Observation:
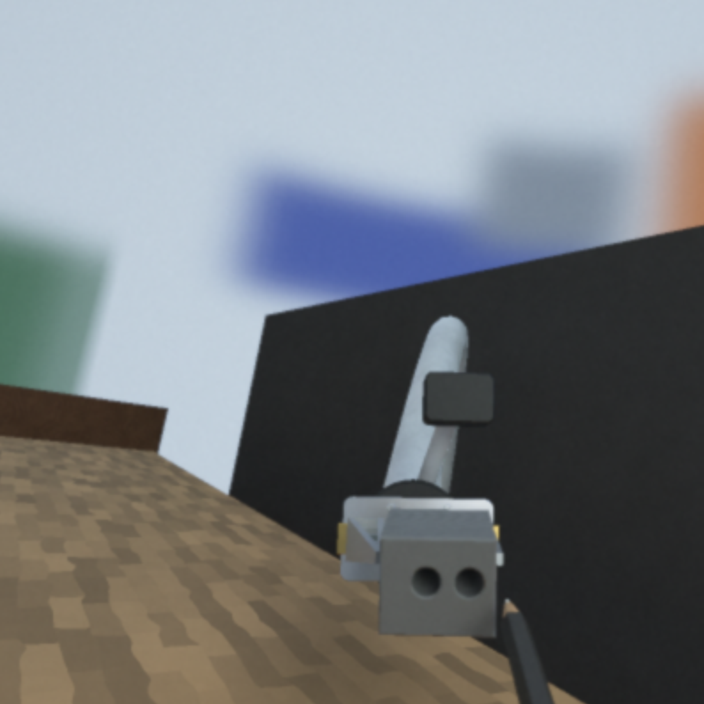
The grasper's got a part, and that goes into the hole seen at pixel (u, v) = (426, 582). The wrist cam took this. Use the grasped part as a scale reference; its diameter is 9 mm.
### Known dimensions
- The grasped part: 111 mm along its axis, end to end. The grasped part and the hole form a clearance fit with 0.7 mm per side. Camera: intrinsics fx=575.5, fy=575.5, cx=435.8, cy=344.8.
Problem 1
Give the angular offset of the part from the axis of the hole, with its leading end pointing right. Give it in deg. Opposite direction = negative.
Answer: -1.4
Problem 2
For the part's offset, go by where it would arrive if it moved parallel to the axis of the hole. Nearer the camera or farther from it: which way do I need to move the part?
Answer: Nearer the camera.
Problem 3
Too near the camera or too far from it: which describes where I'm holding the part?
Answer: Too far from it.
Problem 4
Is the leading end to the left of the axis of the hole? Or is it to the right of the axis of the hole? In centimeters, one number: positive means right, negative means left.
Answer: 2.8
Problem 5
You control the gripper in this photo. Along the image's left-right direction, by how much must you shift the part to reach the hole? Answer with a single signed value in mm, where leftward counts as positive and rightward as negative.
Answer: +28 mm
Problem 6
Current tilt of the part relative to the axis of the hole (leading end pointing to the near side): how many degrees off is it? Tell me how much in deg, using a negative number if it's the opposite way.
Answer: 1.3
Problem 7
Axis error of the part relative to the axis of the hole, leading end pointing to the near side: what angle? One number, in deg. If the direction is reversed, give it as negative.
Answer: 1.3
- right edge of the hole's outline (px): (440, 581)
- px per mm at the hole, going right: 2.8
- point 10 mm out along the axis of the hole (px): (425, 594)
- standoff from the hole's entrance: 0.2 cm
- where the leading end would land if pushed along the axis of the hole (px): (506, 597)
